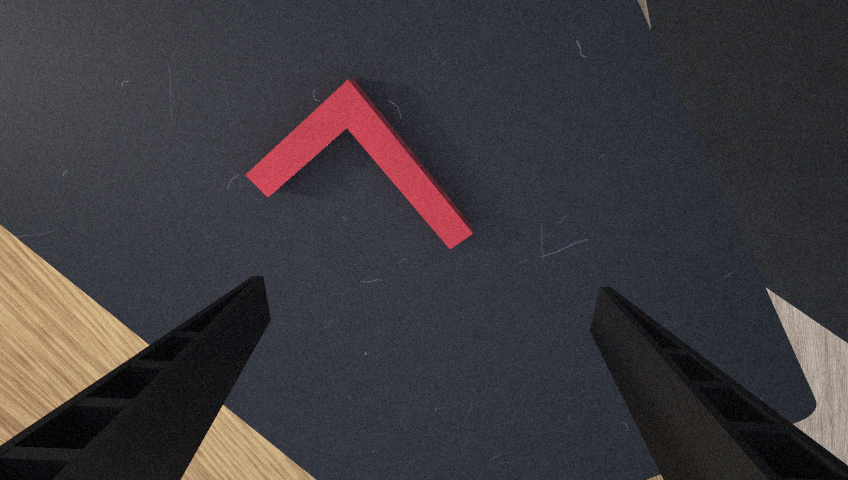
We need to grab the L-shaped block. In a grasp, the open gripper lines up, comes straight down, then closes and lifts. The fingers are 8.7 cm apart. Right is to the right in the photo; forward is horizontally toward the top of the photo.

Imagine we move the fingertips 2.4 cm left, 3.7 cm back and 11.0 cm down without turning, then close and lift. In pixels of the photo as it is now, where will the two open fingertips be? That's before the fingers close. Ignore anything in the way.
(313, 245) and (467, 250)

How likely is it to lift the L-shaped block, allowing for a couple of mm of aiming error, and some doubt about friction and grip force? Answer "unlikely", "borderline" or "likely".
unlikely

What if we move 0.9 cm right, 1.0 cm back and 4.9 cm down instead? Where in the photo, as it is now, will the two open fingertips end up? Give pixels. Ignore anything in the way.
(342, 252) and (565, 259)

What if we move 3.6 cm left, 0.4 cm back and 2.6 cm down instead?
(194, 264) and (453, 272)

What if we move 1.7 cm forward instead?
(255, 239) and (607, 249)

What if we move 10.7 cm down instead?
(348, 184) and (517, 189)
